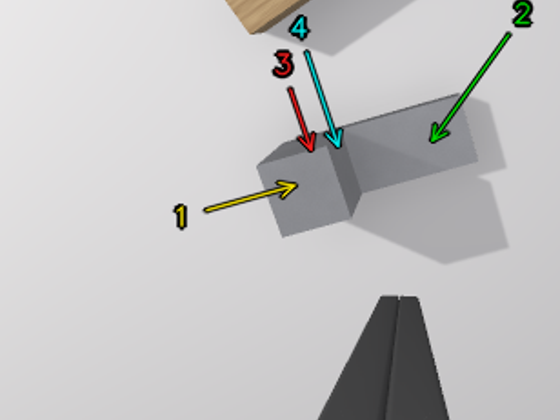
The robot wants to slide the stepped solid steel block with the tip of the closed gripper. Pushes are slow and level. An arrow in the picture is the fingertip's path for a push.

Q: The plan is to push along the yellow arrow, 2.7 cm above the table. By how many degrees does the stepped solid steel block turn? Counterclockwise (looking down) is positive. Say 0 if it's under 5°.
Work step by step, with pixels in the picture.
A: The push goes from [206, 210] to [294, 185].
In the picture, it goes mostly right.
The center of mass is at [342, 168]. Projected to the push's height, it's at [338, 173].
The push's line passes through the center of mass.
Pushing right, through the center of mass, slides it with almost no turn.
Answer: 0
